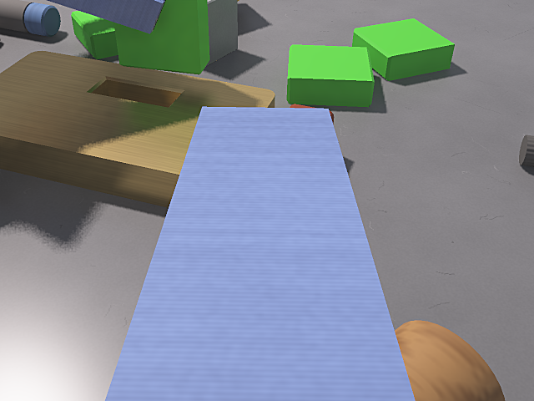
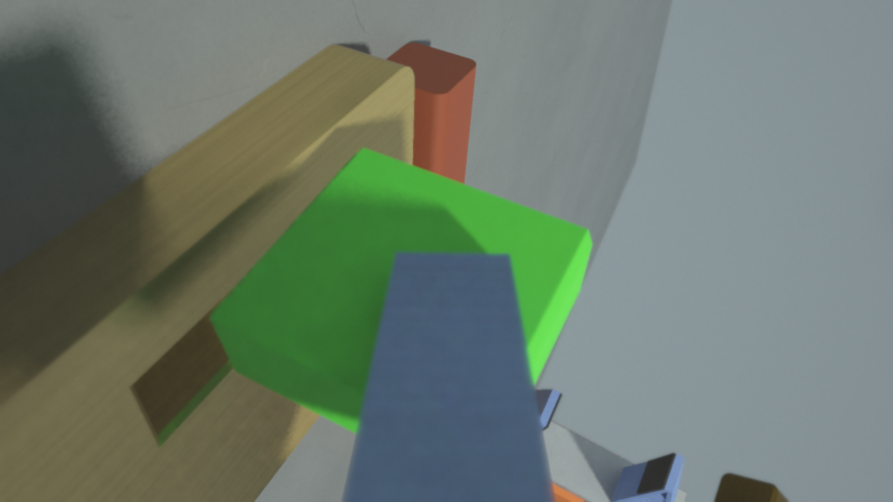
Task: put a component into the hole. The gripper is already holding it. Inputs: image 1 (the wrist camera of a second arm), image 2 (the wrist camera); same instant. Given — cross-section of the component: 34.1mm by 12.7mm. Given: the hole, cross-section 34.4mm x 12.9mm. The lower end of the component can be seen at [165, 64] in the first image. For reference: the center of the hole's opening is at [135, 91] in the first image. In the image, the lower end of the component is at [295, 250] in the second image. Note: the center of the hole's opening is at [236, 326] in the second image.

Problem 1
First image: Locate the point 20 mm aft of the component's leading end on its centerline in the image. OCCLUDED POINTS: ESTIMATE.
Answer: [160, 17]
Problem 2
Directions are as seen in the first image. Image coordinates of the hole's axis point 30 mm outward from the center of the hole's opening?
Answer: [126, 18]
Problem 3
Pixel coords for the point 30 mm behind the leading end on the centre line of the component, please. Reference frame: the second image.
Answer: [489, 334]
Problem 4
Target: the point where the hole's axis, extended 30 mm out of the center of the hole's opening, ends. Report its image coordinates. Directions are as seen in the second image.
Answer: [411, 411]
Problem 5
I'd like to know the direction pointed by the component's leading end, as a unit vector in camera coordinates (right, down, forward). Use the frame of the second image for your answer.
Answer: [-0.89, -0.35, 0.29]
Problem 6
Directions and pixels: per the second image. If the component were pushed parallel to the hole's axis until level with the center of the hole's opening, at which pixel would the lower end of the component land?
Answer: [256, 233]
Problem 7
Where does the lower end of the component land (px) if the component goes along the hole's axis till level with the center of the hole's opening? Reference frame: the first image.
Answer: [166, 80]
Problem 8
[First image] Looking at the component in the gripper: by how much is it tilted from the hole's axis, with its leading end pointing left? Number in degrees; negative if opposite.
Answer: 0
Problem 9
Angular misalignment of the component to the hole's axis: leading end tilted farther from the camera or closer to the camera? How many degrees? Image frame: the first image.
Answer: 0°
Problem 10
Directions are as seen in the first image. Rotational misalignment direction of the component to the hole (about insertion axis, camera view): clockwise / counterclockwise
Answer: counterclockwise
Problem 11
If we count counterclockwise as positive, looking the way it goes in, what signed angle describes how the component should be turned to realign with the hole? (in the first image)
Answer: -7°
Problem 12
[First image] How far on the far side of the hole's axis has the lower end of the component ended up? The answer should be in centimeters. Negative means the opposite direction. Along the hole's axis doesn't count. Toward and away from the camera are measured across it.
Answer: 0.7
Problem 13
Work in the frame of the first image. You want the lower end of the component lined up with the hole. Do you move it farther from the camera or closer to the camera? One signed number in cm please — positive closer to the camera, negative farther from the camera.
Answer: 0.7
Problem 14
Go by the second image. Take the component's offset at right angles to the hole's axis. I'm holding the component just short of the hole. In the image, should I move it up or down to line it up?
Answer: down
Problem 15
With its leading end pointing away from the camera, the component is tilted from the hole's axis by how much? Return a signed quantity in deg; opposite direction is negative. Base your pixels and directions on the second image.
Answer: 0
